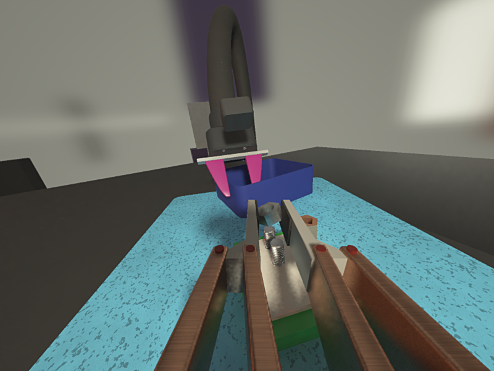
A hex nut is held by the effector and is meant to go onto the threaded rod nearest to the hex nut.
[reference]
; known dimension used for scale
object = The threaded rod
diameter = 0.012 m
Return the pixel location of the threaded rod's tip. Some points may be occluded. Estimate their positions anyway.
(277, 242)
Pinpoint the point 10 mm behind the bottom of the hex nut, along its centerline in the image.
(266, 208)
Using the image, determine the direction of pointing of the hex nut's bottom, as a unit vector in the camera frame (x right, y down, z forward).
[0.38, 0.88, 0.29]
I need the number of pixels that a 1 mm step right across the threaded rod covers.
1.2
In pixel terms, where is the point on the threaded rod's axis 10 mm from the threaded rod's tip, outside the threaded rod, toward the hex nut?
(276, 232)
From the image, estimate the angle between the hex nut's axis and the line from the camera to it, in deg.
59.0°
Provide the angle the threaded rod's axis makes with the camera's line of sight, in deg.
50.3°
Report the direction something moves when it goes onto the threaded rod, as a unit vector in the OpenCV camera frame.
[0.11, 0.94, 0.33]
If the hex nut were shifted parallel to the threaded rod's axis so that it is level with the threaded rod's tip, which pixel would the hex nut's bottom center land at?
(272, 240)
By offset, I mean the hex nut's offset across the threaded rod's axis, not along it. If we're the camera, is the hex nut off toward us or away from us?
away from us
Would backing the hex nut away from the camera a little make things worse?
Yes
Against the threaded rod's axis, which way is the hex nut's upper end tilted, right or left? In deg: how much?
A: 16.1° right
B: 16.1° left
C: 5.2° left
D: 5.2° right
B
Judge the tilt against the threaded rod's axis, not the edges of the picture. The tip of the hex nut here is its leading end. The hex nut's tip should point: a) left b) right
a
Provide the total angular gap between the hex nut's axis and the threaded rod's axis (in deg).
16.1°
